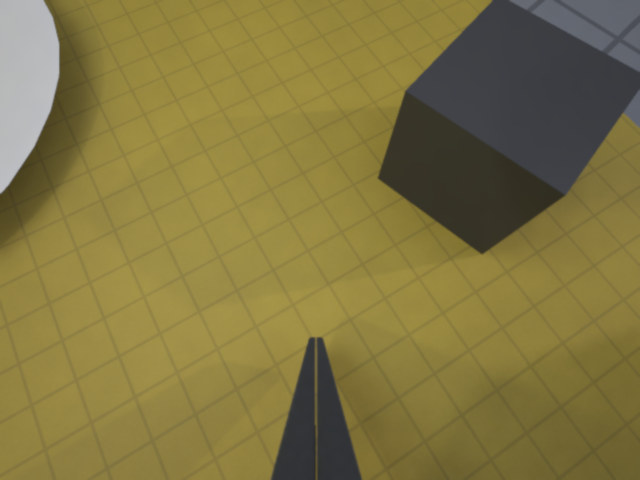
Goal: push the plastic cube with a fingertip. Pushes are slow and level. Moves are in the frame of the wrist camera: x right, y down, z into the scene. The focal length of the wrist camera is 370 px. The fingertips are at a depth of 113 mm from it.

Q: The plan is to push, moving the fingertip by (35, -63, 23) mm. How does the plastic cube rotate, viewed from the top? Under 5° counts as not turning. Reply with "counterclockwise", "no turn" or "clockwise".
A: clockwise

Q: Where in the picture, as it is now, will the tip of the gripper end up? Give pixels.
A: (412, 160)

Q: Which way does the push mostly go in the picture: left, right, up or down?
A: up
